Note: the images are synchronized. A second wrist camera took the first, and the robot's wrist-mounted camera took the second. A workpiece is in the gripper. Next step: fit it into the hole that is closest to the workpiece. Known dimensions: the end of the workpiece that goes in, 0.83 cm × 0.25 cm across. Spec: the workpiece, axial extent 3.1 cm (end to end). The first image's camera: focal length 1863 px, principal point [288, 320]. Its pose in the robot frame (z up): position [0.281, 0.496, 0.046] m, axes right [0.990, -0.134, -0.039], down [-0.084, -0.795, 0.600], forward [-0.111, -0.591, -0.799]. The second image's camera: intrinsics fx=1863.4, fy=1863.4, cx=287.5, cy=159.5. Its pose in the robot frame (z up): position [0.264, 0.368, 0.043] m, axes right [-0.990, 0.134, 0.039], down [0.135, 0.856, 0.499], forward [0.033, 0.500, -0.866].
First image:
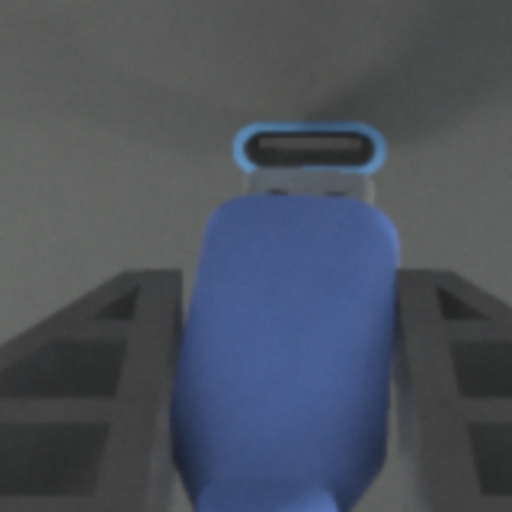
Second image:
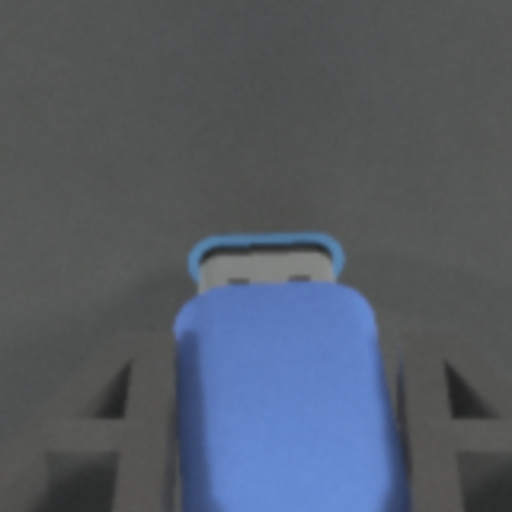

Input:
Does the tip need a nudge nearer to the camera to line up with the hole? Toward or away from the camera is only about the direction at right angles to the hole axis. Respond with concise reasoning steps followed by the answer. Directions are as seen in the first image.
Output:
The first image: tip at [309, 183], hole at [309, 149]
The second image: tip at [265, 269], hole at [266, 261]
Let g be the gap along the axis, d the offset away from the first image's camera, and s the offset to the right in the first image
s ≈ 0.1 mm
In the first image it looks 2.2 mm out along the axis: 0.53 g + 0.85 d = 2.2
In the second image it looks 0.5 mm out along the axis: 0.55 g - 0.84 d - 0.07 s = 0.5
Solving: g = 2.5 mm, d = 1.0 mm
Final answer: Yes

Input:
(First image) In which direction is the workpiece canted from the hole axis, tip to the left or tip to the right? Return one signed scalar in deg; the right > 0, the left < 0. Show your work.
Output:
Tip at [309, 183]
20 mm back along its center line: [284, 378]
If it were straight, that would be at [299, 379]
The difference has a component of 14.5 px to the left
At about 18.04 px/mm, that's 14.5 / 18.04 = 0.8 mm
Its back end leans asin(0.8 / 20) = 2° that way, so its tip points to the right
Final answer: 2

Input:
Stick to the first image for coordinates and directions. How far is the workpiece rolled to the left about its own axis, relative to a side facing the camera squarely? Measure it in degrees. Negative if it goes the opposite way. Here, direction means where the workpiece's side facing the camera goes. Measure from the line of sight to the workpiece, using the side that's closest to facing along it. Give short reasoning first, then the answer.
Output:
Across its tip, its midline runs from [246, 180] to [373, 186]
Square to the camera, that would run from [246, 175] to [373, 191]
So it's rolled about 6° to the left
Final answer: 6

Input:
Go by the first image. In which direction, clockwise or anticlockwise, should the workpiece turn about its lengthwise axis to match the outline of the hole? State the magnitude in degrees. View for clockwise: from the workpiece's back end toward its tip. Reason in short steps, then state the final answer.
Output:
Across its tip, its midline runs from [246, 180] to [373, 186]
Matched to the hole, that would run from [246, 181] to [373, 185]
So it's rolled about 1° clockwise
Final answer: 1° anticlockwise
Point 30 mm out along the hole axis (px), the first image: [292, 454]
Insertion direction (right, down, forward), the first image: [0.04, -0.60, 0.80]
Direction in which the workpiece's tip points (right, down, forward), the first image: [0.08, -0.60, 0.80]
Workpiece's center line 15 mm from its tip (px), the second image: [284, 417]
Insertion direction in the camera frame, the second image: [-0.04, -0.50, 0.87]
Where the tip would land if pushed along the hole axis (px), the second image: [264, 248]
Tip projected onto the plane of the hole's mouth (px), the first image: [310, 163]
